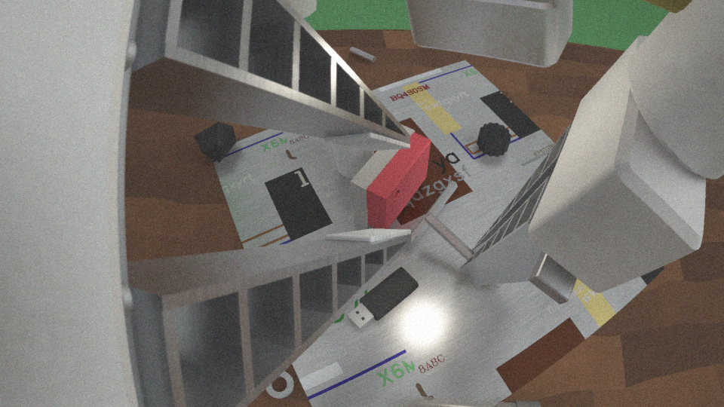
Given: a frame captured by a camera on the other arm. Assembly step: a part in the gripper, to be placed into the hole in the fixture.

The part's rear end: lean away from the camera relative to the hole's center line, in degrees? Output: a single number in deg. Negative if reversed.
10

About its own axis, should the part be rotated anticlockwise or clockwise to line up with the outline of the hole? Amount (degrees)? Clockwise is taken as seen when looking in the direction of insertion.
Can't tell exactly from this view: somewhere between 30° clockwise and 14° anticlockwise. I'd look again from closer, or from another side.

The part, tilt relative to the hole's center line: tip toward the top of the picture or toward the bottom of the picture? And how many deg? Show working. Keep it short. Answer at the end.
Tip at (427, 215)
50 mm back along its center line: (483, 268)
If it were straight, that would be at (495, 251)
The difference has a component of 20.9 px toward the bottom of the picture
At about 1.58 px/mm, that's 20.9 / 1.58 = 13.2 mm
Its rear end leans asin(13.2 / 50) = 15° that way, so its tip points toward the top of the picture
Answer: 15° up
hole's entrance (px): (397, 194)
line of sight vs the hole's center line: 73°
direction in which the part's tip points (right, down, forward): [-0.72, -0.67, 0.17]

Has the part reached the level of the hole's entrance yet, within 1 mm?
no
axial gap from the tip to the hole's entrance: 22.4 mm
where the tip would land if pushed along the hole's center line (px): (397, 200)
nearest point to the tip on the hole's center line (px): (427, 210)
